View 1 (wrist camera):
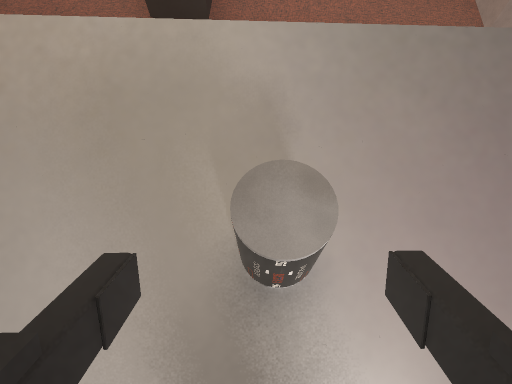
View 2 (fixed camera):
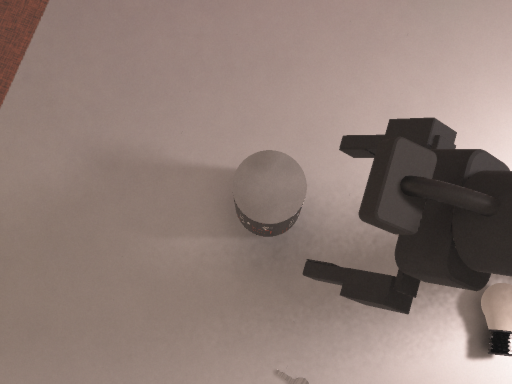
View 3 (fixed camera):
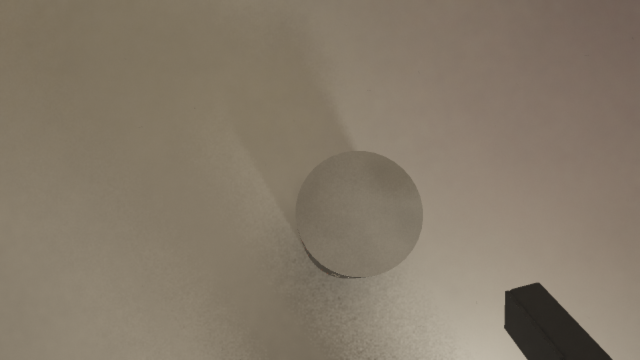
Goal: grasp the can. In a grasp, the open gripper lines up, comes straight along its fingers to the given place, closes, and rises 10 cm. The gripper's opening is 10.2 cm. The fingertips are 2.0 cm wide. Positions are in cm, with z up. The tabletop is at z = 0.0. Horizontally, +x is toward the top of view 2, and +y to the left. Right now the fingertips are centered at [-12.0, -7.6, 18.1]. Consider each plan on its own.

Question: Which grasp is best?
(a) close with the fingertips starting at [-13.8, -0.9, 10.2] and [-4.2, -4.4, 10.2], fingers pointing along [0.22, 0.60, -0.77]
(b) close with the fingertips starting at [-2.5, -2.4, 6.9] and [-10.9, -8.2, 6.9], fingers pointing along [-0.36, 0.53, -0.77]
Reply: (a)
